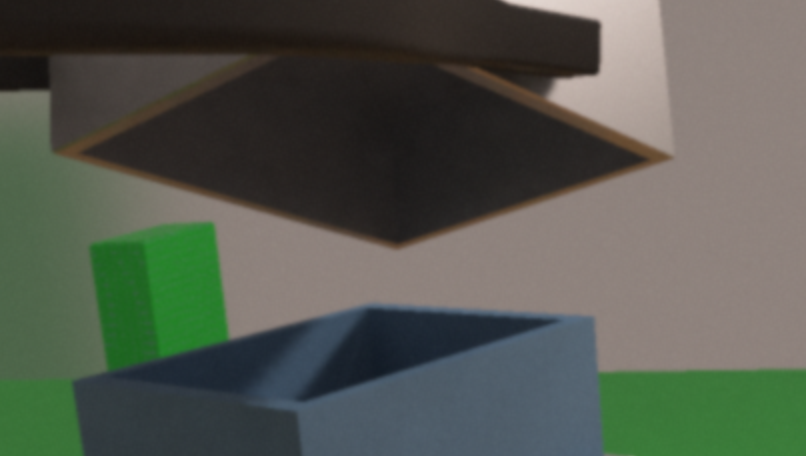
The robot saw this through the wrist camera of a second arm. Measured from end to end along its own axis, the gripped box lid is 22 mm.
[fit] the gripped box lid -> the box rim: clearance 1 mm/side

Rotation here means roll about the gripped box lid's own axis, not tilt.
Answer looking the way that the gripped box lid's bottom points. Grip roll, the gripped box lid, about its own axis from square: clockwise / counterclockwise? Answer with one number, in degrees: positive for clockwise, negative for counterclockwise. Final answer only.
2
